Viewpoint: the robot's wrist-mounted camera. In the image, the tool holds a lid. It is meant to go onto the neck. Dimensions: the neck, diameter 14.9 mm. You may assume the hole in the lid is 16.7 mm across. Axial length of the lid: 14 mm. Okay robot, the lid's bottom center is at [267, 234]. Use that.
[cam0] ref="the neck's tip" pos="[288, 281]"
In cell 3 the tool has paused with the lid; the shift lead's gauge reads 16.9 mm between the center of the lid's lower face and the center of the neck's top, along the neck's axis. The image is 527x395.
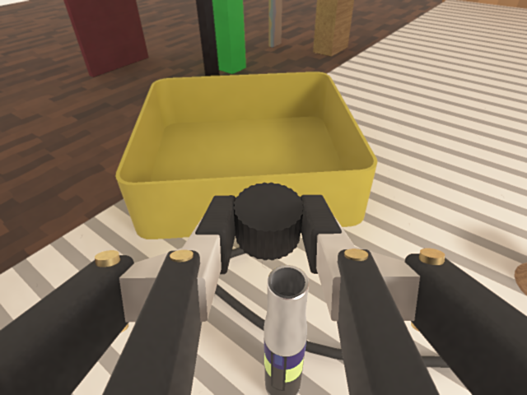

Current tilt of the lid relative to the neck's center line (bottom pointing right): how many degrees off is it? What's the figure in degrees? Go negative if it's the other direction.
-2

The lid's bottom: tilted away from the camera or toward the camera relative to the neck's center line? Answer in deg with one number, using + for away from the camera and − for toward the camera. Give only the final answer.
2

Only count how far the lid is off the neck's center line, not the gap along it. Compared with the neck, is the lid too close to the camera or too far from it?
Too far

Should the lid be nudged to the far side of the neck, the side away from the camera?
No

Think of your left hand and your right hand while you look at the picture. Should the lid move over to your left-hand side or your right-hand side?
It should move over to the right-hand side.

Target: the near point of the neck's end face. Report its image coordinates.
[288, 299]

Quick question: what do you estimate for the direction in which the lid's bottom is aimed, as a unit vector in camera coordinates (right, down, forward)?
[-0.01, 0.73, 0.69]

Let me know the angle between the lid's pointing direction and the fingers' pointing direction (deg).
63°

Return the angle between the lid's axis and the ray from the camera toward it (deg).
41°

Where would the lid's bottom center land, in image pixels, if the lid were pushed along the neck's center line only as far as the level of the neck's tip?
[268, 265]

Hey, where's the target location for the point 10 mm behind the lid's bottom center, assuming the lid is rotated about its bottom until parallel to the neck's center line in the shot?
[267, 212]
